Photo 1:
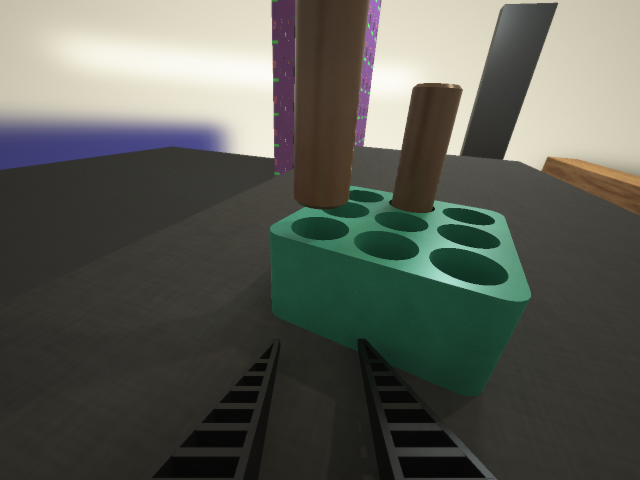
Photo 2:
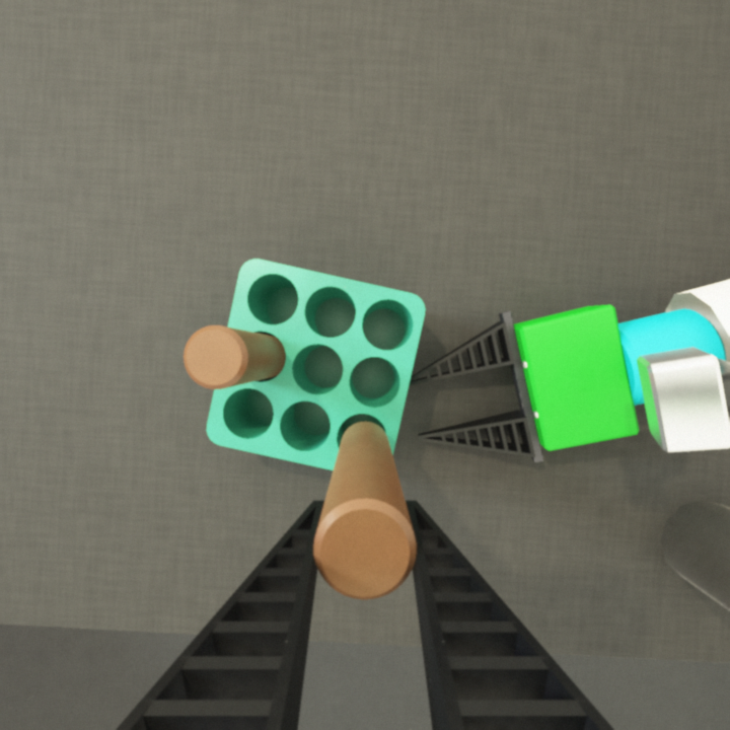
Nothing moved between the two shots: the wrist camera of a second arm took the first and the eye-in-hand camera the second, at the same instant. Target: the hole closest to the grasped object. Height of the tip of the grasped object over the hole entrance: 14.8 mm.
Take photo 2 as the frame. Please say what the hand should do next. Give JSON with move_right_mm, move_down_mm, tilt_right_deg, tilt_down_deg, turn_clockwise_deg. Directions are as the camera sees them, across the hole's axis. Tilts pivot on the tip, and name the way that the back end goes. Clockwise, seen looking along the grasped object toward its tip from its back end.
{"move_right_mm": -1.8, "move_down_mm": -0.1, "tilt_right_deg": 0, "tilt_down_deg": 0, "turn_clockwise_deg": 0}
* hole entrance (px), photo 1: (320, 227)
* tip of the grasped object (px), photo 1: (320, 201)
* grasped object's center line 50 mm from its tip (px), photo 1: (327, 86)
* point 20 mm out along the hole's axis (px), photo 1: (322, 190)
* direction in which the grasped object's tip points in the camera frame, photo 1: [-0.05, 0.89, 0.45]
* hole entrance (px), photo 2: (362, 438)
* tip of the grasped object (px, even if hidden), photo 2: (364, 444)
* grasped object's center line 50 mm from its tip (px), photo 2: (364, 471)
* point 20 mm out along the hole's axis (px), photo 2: (361, 446)
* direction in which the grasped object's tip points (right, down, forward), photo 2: [0.00, -0.03, 1.00]
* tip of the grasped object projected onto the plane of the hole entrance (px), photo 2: (364, 439)
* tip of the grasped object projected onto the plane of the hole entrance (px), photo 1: (319, 228)
